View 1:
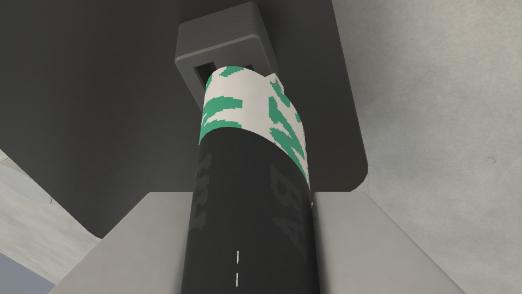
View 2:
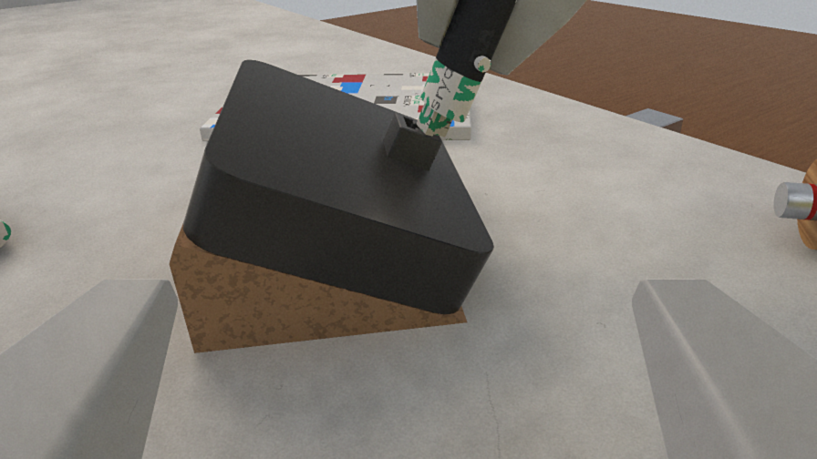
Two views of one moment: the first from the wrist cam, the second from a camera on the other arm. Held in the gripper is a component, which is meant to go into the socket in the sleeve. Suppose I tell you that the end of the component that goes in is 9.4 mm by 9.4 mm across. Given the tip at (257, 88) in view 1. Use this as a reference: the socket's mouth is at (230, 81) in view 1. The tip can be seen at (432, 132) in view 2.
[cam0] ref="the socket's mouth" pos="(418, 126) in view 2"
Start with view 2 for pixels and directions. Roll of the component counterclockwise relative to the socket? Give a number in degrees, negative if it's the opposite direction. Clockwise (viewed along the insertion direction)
11
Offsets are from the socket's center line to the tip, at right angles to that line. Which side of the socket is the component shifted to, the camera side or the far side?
The camera side, 1.5 mm.
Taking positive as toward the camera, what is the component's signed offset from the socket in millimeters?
+1.5 mm
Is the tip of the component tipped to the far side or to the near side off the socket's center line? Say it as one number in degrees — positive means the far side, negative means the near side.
-1
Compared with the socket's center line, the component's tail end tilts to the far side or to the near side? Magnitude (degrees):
far side, 1°
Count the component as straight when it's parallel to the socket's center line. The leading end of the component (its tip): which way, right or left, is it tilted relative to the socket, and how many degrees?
Right, 3°
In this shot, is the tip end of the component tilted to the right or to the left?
It's tilted to the right.
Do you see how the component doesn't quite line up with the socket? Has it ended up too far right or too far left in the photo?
It's ended up too far right.
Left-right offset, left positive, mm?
-5.1 mm
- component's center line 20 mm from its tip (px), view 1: (257, 165)
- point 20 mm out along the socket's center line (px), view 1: (230, 159)
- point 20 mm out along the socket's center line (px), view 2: (442, 74)
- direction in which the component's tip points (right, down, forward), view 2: [-0.36, 0.85, 0.39]
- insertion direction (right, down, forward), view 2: [-0.40, 0.82, 0.41]
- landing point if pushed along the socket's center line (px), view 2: (431, 133)
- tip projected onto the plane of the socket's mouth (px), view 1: (257, 86)
